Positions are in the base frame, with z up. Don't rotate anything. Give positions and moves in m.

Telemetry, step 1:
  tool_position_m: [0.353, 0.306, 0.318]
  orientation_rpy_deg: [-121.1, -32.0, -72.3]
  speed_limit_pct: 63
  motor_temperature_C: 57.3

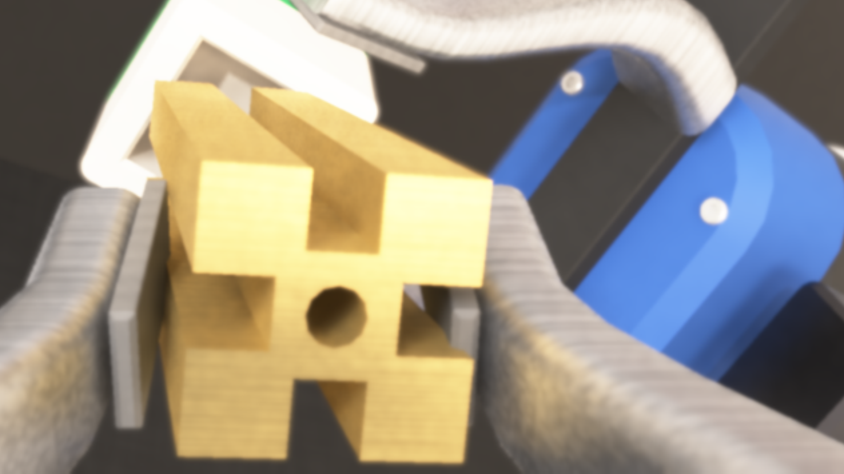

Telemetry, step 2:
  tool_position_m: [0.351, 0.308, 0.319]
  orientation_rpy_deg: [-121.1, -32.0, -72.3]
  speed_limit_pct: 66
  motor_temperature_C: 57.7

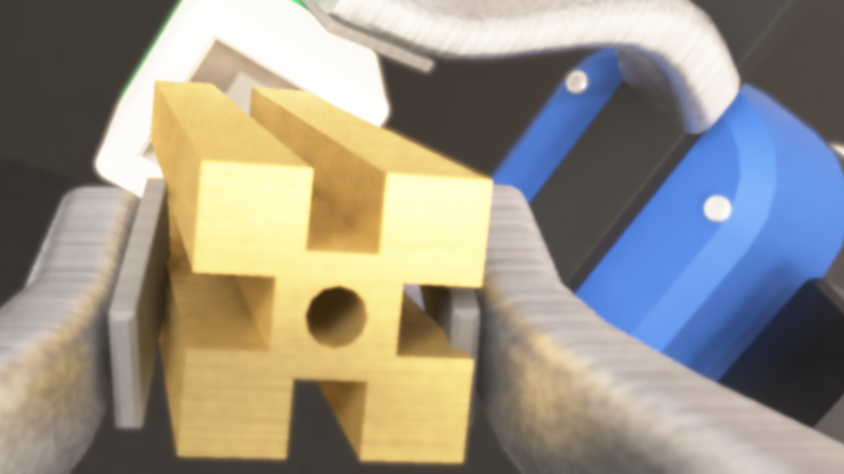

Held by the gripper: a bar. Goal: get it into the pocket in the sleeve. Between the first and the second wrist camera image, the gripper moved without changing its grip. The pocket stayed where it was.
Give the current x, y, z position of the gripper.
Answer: [0.351, 0.308, 0.319]
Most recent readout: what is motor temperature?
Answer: 57.7 C
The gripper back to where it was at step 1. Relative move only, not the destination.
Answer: [0.002, -0.002, -0.001]
